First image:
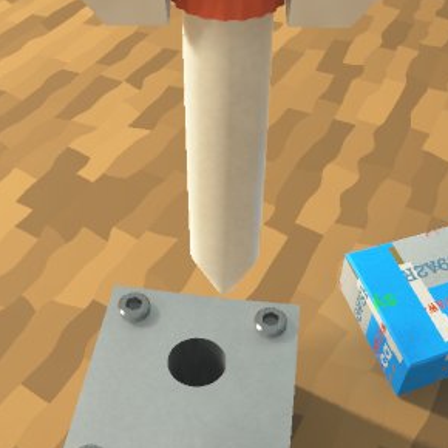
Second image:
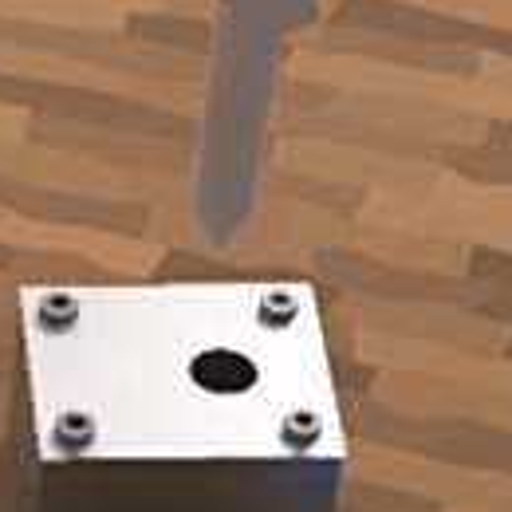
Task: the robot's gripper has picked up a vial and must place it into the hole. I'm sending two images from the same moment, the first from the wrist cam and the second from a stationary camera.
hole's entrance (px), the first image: [196, 361]
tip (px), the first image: [224, 287]
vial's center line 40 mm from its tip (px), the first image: [227, 43]
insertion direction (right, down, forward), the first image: [0.00, 0.83, 0.56]
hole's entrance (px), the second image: [223, 371]
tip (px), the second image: [216, 244]
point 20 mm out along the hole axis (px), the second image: [238, 272]
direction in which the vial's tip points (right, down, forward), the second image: [-0.01, 0.67, 0.74]
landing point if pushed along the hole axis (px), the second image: [194, 397]
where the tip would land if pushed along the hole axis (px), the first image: [222, 388]

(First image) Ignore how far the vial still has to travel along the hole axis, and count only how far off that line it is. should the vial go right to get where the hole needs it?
no

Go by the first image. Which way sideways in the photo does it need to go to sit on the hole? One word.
left

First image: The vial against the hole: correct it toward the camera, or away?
away

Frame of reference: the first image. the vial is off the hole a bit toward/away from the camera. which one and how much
toward, 5.9 mm
